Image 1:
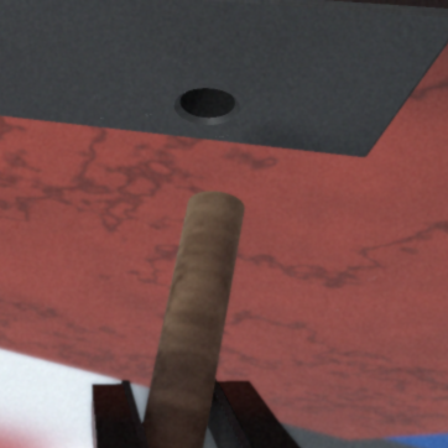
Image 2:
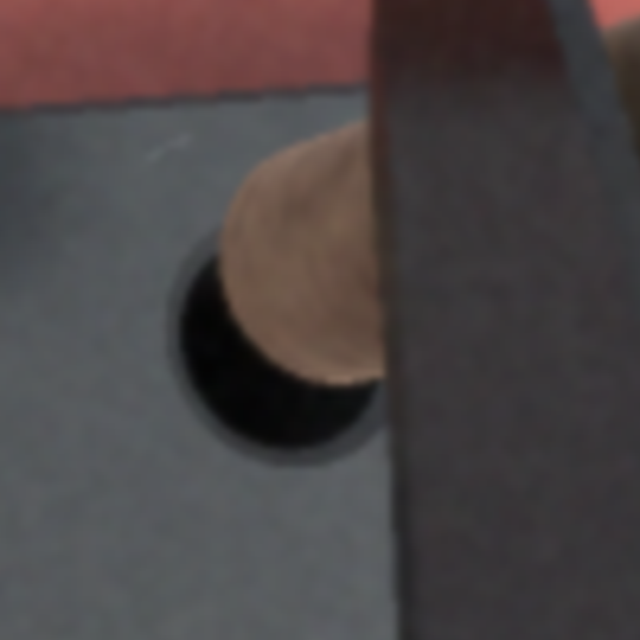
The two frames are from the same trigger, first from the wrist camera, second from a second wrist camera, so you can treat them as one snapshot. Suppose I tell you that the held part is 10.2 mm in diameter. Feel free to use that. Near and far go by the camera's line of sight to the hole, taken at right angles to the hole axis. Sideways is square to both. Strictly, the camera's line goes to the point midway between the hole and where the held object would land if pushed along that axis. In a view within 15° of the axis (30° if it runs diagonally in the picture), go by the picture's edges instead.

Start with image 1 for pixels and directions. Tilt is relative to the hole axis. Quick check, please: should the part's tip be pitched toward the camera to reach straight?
Yes

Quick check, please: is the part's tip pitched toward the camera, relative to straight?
No

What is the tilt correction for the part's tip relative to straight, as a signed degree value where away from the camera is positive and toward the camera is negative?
-5°

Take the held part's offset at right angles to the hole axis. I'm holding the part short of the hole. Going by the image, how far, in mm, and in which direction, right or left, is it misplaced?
4.6 mm, right

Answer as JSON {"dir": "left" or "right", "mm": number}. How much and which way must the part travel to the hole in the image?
{"dir": "left", "mm": 4.6}

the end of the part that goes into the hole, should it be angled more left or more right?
left

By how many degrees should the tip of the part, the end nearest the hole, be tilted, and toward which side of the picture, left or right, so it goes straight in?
2° to the left

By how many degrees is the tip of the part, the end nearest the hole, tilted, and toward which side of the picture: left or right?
2° to the right
